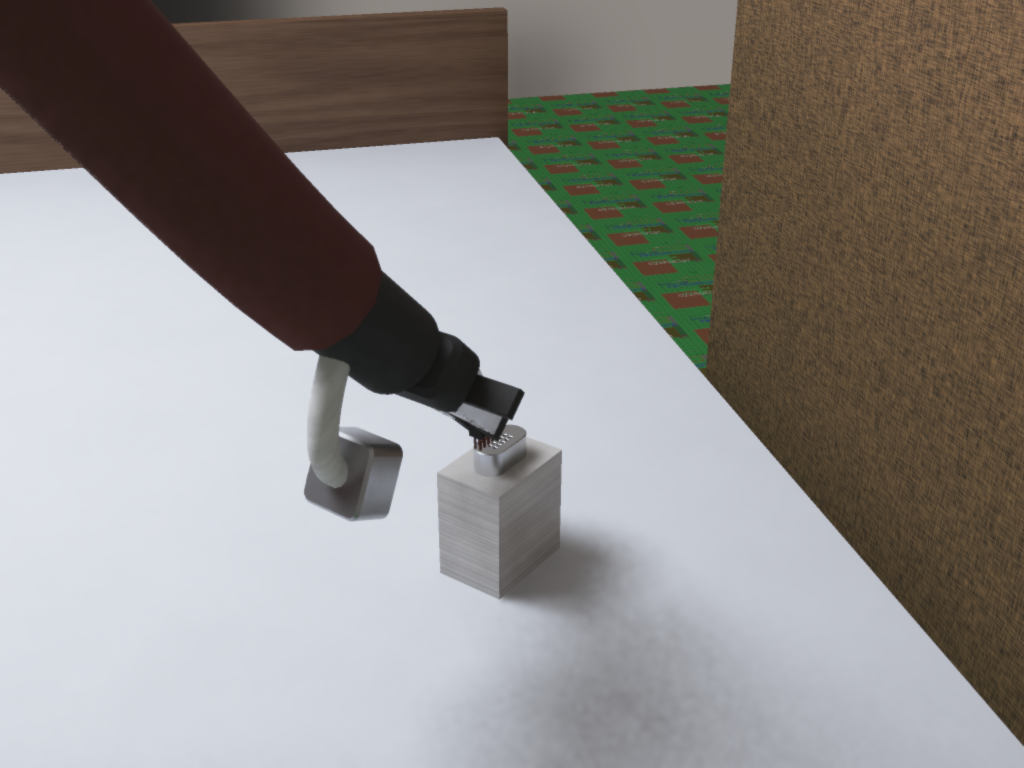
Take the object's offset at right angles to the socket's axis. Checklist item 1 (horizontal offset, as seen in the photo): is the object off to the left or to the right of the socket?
Left
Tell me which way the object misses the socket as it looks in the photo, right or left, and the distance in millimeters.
Left, 7.5 millimeters
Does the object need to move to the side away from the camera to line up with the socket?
Yes
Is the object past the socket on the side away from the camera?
No
